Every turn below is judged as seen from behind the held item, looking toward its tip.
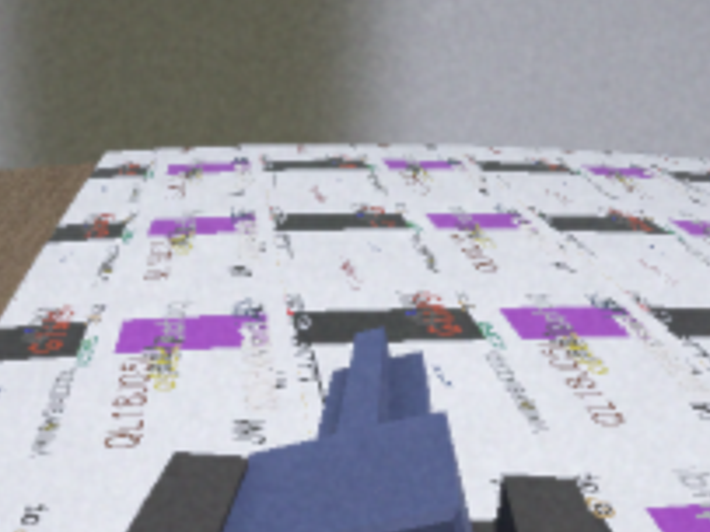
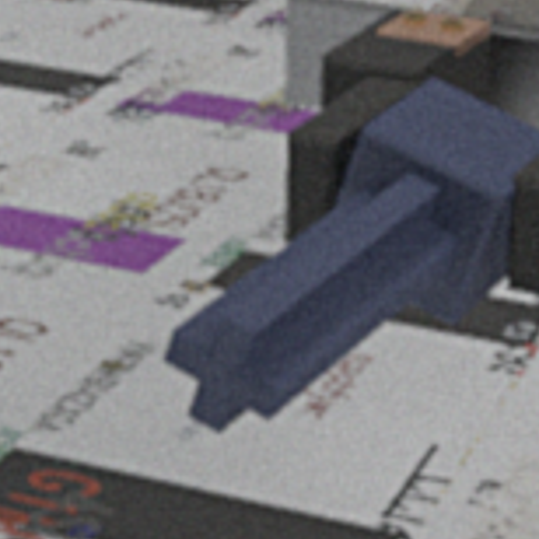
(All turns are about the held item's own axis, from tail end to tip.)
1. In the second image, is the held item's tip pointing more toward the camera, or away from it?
toward
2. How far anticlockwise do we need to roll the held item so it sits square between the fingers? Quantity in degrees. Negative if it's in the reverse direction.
-17
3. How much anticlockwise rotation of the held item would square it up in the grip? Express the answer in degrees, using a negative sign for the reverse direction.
-17
